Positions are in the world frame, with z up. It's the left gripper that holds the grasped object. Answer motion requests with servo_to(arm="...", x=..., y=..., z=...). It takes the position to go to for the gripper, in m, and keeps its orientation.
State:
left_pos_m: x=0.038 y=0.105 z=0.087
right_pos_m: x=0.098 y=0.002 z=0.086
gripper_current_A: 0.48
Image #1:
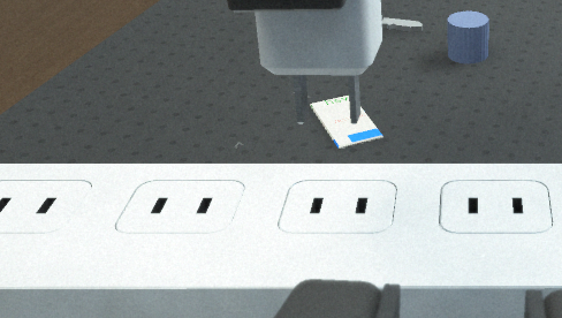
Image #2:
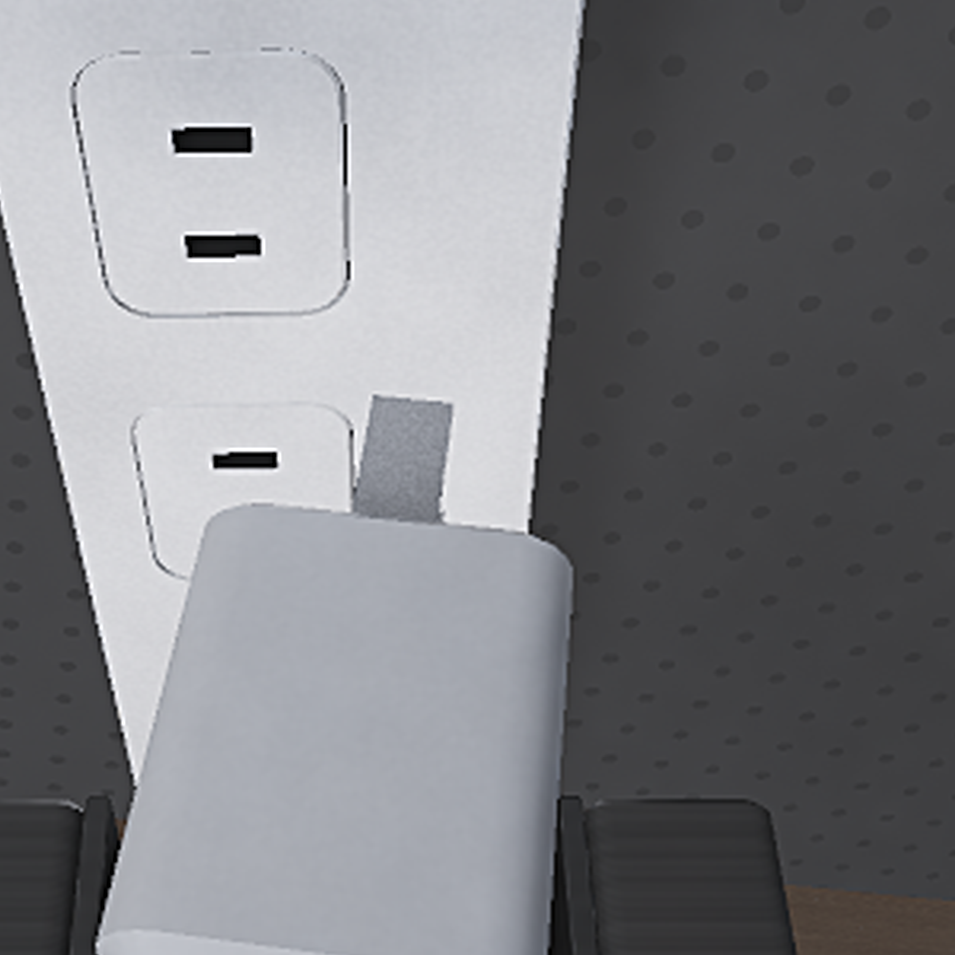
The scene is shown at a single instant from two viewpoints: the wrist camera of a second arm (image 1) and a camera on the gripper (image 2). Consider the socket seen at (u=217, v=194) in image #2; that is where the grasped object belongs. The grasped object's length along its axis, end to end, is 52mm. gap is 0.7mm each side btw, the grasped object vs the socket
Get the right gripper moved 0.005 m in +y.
servo_to(arm="right", x=0.098, y=0.007, z=0.086)

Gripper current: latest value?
0.48 A

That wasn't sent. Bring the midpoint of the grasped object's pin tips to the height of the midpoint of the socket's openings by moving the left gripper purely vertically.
servo_to(arm="left", x=0.038, y=0.105, z=0.048)
